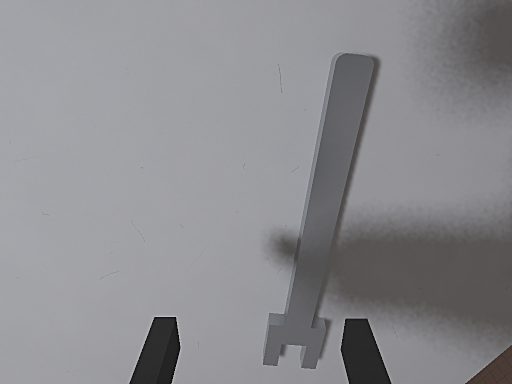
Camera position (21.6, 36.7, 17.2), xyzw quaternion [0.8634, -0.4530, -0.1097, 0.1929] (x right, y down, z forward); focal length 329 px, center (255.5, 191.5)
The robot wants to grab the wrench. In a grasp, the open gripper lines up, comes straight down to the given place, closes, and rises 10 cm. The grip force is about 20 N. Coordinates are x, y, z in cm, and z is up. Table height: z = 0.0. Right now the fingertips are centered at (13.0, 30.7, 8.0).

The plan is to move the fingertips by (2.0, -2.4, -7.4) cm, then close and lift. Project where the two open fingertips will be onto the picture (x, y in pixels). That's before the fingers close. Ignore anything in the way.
(259, 225) and (368, 226)

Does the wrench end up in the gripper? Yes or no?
Yes
